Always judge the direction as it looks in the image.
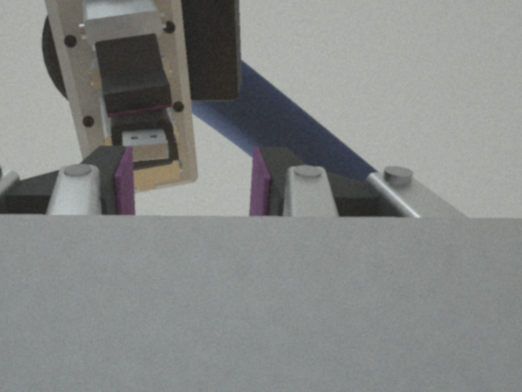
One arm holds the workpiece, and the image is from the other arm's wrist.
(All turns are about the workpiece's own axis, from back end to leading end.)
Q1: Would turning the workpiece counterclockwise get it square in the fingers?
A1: yes
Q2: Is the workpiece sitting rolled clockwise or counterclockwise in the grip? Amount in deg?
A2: clockwise, 5°
